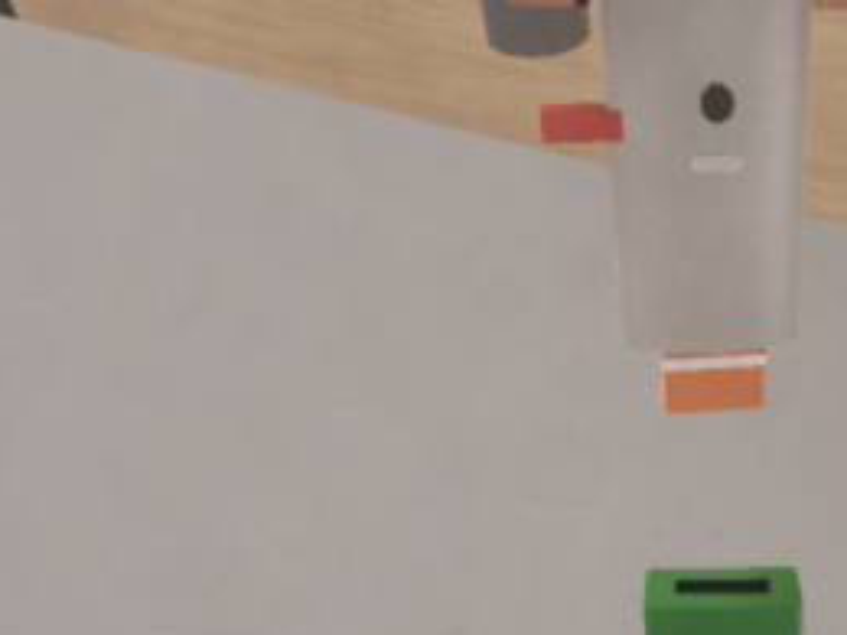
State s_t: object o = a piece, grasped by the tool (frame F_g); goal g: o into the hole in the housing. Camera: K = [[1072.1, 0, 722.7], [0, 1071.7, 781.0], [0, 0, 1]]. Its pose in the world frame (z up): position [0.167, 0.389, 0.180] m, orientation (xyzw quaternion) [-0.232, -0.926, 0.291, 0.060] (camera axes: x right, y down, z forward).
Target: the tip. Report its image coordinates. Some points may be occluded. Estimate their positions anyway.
(712,404)
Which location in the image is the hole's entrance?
(722,586)
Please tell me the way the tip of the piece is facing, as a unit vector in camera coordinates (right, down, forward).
[0.01, 0.77, 0.64]
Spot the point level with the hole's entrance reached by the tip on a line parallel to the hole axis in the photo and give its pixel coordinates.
(714,570)
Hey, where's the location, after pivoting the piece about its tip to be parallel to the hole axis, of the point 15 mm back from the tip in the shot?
(709,196)
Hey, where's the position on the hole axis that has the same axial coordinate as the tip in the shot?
(721,416)
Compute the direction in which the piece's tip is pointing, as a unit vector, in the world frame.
[0.14, 0.23, -0.96]
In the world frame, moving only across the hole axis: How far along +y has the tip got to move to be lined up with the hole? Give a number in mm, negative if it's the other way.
3.3
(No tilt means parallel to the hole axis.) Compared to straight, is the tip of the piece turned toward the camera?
No
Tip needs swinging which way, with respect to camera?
Toward the camera.
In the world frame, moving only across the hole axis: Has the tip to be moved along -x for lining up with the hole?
No
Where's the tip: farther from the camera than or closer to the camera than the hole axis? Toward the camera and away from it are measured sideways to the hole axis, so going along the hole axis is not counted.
Farther
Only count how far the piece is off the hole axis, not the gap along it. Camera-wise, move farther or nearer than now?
Nearer
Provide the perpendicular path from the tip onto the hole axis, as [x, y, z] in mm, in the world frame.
[0.9, 3.3, 1.3]
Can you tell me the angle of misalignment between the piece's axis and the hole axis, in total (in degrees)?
6
